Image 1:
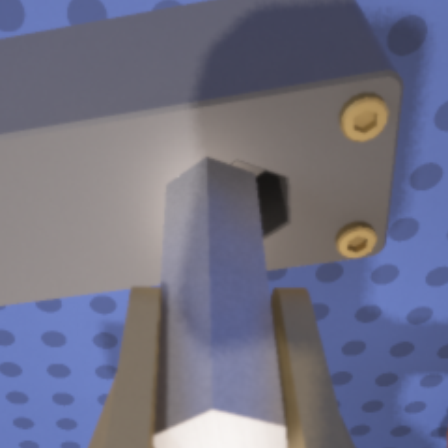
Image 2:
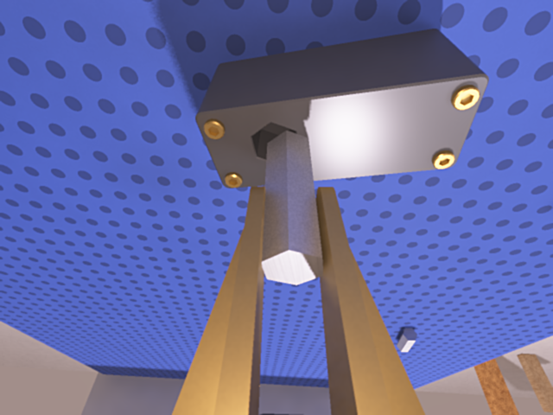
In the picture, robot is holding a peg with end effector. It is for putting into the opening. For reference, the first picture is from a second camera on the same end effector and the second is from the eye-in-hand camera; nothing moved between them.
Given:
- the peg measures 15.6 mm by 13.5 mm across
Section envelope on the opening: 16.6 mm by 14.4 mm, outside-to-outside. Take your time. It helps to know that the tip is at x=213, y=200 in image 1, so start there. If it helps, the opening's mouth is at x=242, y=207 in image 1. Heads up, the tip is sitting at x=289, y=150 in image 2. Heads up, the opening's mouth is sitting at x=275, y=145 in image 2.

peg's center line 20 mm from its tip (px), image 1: x=216, y=290
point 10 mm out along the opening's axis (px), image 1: x=247, y=248
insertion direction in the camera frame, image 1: [-0.02, -0.74, 0.67]
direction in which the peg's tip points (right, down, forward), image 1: [0.01, -0.74, 0.67]
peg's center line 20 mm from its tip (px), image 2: x=290, y=192
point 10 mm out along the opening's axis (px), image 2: x=274, y=164
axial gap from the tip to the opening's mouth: 0.4 mm
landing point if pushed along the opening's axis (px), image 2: x=289, y=149
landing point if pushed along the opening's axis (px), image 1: x=213, y=199
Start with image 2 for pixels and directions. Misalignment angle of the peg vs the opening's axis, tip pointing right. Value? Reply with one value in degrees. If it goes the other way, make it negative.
-2
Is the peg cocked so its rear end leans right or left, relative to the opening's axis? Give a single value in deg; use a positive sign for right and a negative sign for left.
2
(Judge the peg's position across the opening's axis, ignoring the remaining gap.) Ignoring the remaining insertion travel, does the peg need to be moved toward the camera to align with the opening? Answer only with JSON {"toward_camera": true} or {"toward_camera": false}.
{"toward_camera": true}
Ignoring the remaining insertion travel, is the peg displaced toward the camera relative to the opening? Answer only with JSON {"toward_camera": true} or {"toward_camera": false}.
{"toward_camera": false}
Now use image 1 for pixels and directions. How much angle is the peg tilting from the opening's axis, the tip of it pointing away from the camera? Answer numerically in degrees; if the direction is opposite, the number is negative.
0
